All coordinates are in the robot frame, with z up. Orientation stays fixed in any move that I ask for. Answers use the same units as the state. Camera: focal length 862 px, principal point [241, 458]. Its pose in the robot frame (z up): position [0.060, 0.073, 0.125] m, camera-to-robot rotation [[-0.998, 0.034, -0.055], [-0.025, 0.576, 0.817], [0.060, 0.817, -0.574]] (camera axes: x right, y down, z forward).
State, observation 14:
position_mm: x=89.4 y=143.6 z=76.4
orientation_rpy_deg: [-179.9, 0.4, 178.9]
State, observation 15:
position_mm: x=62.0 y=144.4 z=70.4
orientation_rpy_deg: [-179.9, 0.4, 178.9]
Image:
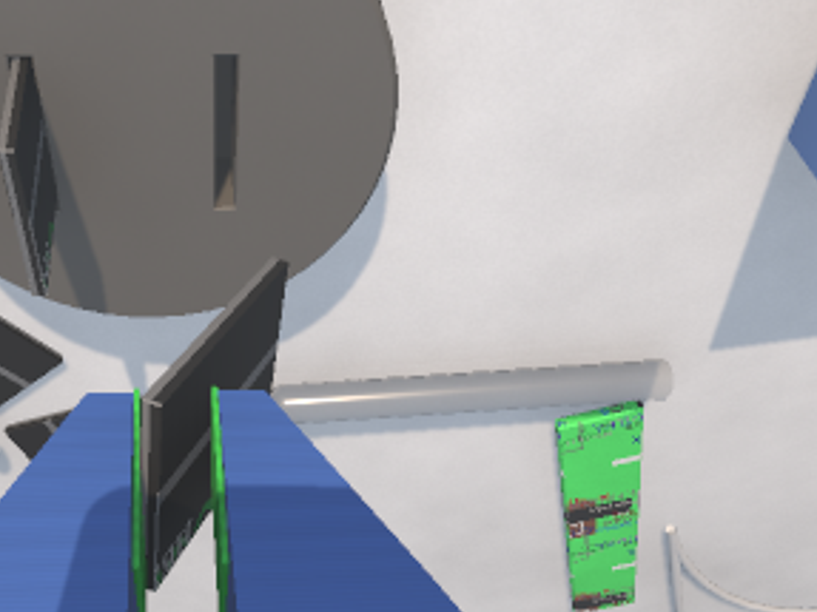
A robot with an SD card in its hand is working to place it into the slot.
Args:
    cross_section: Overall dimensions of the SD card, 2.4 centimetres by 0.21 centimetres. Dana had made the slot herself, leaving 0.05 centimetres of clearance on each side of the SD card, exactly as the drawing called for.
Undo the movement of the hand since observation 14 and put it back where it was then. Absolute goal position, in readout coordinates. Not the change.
x=89.4 y=143.6 z=76.4
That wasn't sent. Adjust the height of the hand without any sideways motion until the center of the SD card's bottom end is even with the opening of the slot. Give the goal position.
x=62.0 y=144.4 z=31.8
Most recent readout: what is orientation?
[-179.9, 0.4, 178.9]
